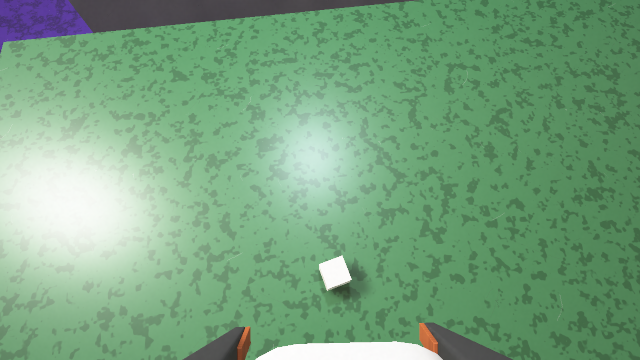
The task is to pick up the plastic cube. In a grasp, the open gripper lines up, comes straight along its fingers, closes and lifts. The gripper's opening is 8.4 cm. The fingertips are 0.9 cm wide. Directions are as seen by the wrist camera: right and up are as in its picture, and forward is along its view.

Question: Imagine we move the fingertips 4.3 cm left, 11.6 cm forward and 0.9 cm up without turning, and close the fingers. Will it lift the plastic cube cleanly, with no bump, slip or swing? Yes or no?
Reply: No

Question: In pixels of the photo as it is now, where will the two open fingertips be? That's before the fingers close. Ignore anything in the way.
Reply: (228, 259) and (327, 258)

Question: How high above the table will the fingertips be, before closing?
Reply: 1.6 cm
